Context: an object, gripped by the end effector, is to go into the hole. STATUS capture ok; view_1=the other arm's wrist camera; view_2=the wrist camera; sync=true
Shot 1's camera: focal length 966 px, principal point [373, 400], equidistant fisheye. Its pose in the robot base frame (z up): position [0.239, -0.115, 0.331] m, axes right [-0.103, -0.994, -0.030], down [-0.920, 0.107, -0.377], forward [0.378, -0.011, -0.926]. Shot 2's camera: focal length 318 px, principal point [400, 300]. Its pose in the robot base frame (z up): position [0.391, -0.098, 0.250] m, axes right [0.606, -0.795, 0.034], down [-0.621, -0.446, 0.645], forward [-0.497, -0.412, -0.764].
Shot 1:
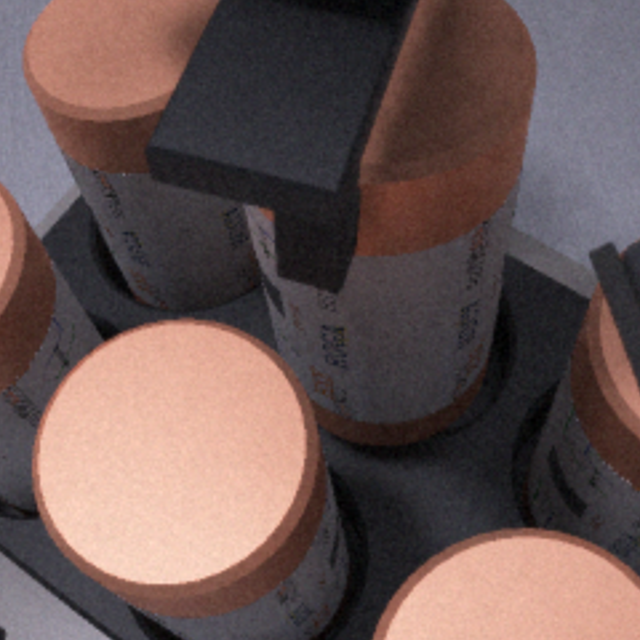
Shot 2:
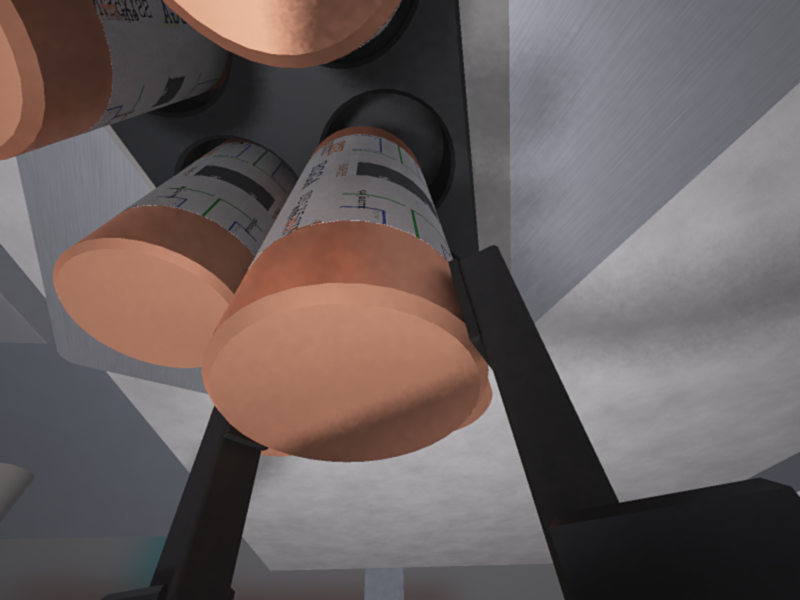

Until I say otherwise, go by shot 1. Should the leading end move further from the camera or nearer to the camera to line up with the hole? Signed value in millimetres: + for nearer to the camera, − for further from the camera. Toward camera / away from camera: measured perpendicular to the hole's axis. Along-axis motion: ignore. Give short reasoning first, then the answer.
Shot 1: leading end at [385, 354], hole at [399, 335]
Shot 2: leading end at [365, 189], hole at [386, 170]
Let g be the gap along the axis, d the offset away from shot 1's camera, and s the offset to the right in shot 1
s ≈ -3.7 mm
In shot 1 it looks -4.6 mm out along the axis: 0.44 g + 0.9 d + 0.01 s = -4.6
In shot 2 it looks 8.0 mm out along the axis: 0.31 g - 0.72 d + 0.63 s = 8.0
Solving: g = 10.1 mm, d = -10.0 mm
Answer: -10.0
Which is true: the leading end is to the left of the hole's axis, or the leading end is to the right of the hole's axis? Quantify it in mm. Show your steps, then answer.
Leading end at [385, 354], hole at [399, 335]
Gap along the axis ≈ 10.2 mm
Pushed straight in, it lands at [386, 370]
Its miss has a component of 14.2 px to the left
Scale that way ≈ 3.79 px/mm
Offset = 14.2 / 3.79 = 3.7 mm
Answer: Left, 3.7 mm
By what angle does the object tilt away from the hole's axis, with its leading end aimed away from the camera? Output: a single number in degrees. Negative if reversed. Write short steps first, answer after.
If it were straight, the object would be seen about 25° from end-on
It's seen about 27° from end-on
Its back end leans 27 - 25 = 2° further from the camera, so its leading end points nearer to the camera
Answer: -2
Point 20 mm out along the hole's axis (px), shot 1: [398, 300]
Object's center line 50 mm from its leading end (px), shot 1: [382, 245]
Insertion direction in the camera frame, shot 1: [0.03, 0.38, 0.93]
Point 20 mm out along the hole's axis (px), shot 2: [386, 186]
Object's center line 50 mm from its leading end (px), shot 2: [361, 245]
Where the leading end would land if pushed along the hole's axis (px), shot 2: [366, 181]
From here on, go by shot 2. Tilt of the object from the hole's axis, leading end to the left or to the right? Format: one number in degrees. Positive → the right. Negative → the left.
-1
